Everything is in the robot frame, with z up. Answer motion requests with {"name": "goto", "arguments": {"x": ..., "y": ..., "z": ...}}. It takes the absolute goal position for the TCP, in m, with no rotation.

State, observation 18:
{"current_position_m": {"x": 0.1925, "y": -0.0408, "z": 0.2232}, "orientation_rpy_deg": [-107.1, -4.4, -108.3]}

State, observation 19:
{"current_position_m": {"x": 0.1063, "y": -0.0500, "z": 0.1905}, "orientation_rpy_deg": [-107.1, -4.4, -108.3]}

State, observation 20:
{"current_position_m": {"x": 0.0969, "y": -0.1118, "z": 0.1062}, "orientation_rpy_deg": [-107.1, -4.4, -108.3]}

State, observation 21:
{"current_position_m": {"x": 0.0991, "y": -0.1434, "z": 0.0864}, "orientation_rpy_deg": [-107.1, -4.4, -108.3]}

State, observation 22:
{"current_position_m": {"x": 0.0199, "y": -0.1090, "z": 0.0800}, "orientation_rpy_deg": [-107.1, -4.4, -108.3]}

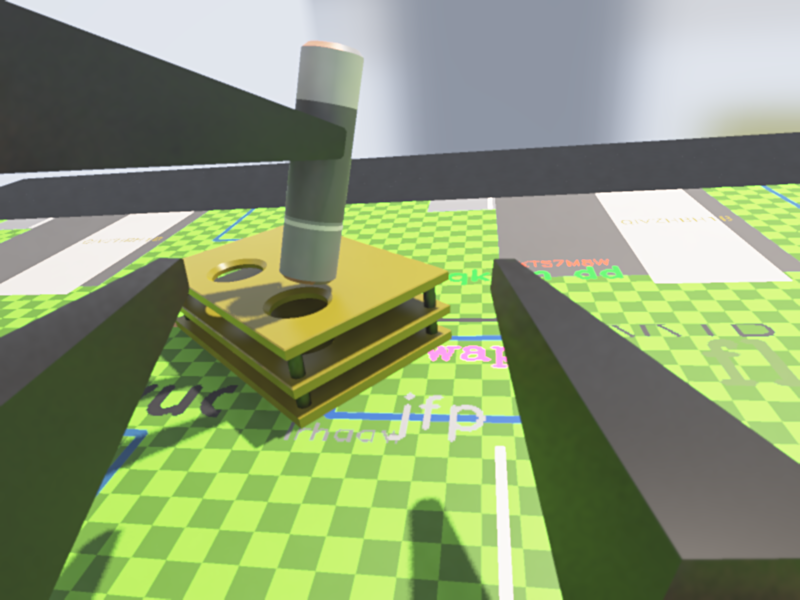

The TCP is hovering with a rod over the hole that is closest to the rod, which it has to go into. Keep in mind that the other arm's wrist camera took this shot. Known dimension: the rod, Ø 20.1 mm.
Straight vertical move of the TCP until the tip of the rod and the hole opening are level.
{"name": "goto", "arguments": {"x": 0.0199, "y": -0.1090, "z": 0.0743}}
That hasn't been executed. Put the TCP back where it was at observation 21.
{"name": "goto", "arguments": {"x": 0.0991, "y": -0.1434, "z": 0.0864}}
